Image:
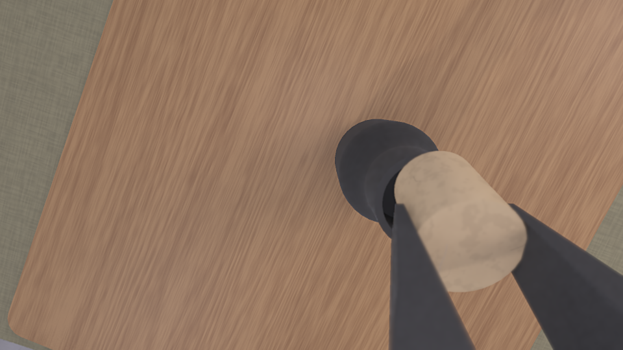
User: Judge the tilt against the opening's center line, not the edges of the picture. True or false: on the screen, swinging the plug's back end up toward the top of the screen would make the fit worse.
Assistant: False

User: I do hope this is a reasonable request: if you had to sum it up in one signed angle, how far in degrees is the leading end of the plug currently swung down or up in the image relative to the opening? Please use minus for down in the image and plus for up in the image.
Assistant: +18°

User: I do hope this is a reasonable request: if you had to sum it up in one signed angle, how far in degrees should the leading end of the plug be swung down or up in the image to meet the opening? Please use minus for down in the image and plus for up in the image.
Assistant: -18°

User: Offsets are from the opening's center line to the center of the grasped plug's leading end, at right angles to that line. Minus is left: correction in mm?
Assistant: -2 mm

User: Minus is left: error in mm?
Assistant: 2 mm

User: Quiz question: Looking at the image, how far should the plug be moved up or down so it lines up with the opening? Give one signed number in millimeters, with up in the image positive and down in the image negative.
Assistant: -6 mm

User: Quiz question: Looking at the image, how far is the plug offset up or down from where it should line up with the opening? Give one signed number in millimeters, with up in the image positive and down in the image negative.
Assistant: +6 mm

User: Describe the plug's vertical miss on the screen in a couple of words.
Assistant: Too far up
